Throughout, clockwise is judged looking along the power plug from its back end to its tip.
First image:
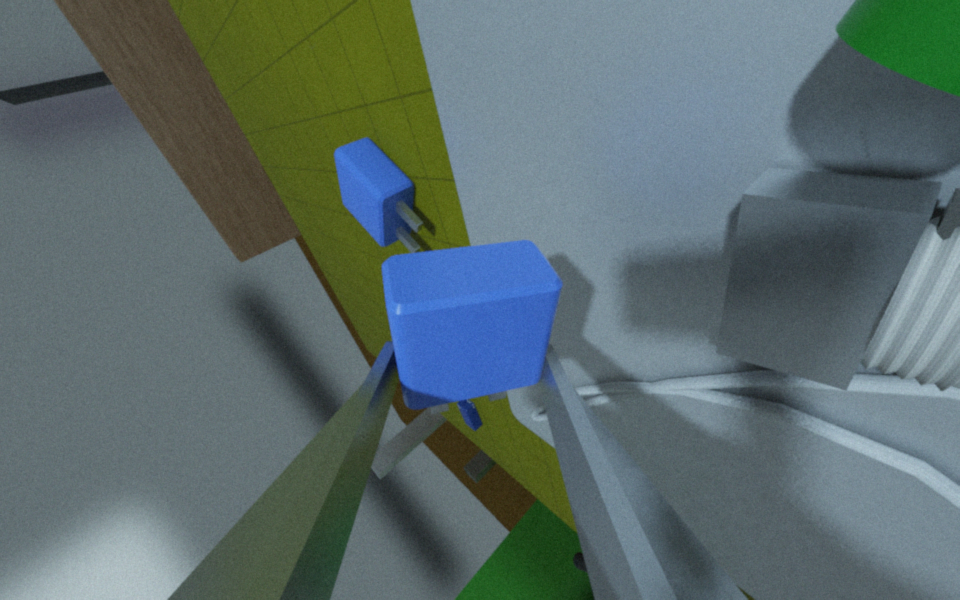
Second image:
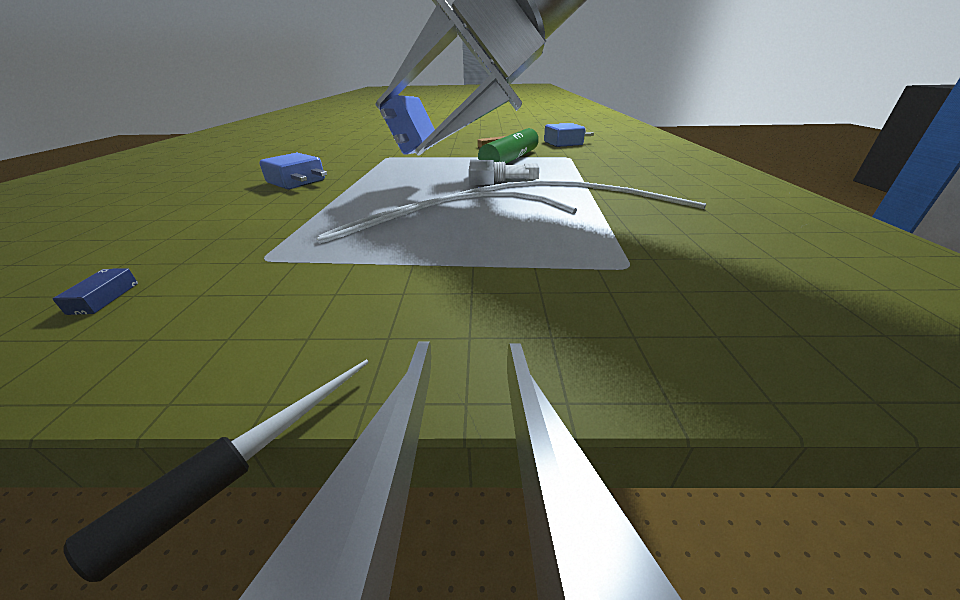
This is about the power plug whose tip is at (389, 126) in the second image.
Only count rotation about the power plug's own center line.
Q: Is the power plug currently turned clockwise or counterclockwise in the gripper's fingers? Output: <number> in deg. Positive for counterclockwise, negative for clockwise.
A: 15
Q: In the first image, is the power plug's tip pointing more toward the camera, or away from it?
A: Away
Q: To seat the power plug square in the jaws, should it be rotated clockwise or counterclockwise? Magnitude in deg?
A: Clockwise, 15°
